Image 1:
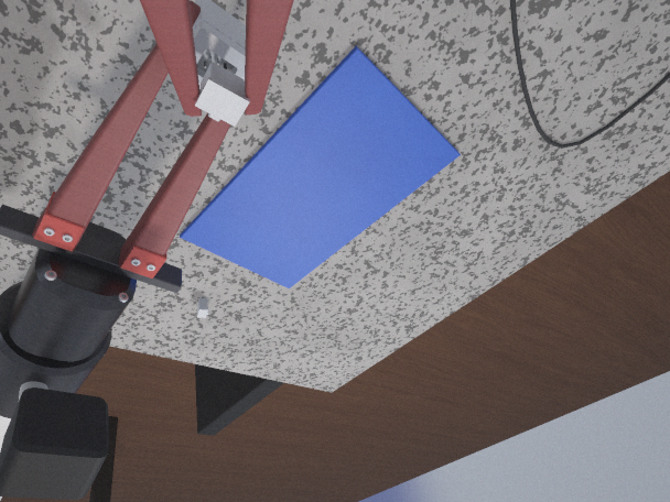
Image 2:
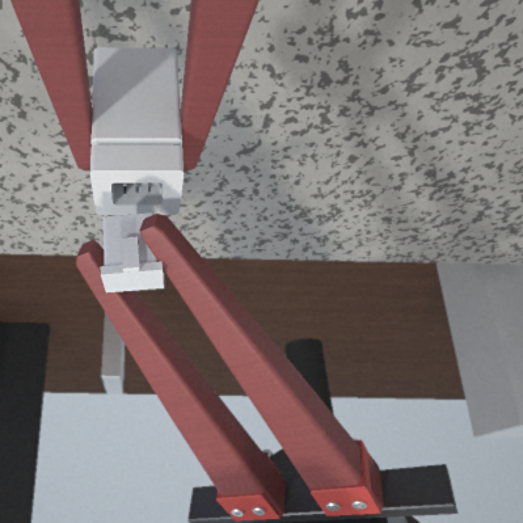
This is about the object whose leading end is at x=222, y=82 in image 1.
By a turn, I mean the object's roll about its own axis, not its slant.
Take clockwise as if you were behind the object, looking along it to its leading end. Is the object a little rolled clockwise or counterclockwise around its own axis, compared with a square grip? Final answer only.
Clockwise
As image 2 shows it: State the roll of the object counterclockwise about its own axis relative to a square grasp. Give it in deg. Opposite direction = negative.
-31
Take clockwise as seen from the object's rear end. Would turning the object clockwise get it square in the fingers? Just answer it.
No
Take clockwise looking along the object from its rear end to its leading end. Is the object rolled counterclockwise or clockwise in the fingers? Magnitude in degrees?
Clockwise, 31 degrees
